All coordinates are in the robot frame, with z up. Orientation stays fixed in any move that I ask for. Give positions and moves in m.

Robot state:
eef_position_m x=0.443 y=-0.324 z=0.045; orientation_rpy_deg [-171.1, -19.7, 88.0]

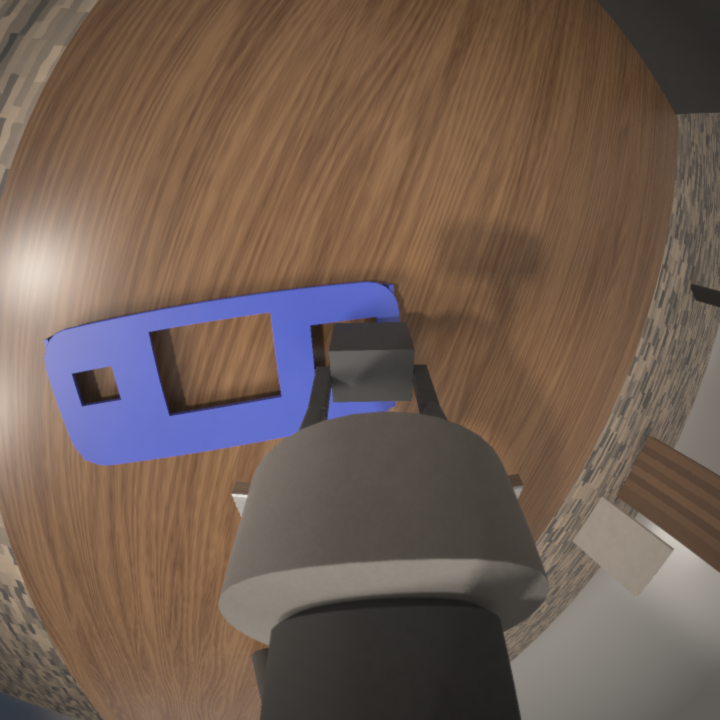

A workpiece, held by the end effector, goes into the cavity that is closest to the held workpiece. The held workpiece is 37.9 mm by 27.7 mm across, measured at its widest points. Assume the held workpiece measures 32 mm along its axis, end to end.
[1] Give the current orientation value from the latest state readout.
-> [-171.1, -19.7, 88.0]
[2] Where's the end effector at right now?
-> x=0.443 y=-0.324 z=0.045
